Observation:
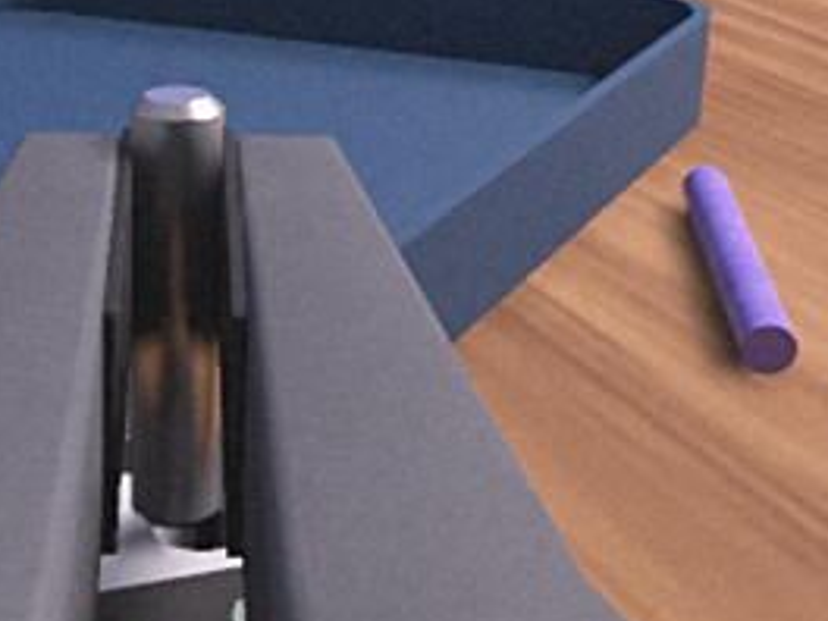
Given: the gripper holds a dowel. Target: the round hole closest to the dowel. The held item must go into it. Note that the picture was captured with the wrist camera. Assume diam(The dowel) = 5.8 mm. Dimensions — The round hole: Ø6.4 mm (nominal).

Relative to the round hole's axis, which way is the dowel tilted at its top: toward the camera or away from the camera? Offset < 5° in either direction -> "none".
none

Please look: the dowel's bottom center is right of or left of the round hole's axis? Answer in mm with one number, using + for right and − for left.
-1.8

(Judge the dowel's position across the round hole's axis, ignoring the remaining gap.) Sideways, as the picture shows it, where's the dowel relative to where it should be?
Too far left
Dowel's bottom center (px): (173, 515)
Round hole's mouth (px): (200, 529)
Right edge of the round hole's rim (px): (248, 530)
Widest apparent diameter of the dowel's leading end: 61 px
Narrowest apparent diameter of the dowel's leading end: 27 px
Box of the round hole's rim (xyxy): [152, 508, 248, 551]
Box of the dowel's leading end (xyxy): [143, 502, 204, 529]
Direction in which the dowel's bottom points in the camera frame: [0.02, 0.94, 0.34]
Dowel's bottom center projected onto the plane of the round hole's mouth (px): (173, 529)
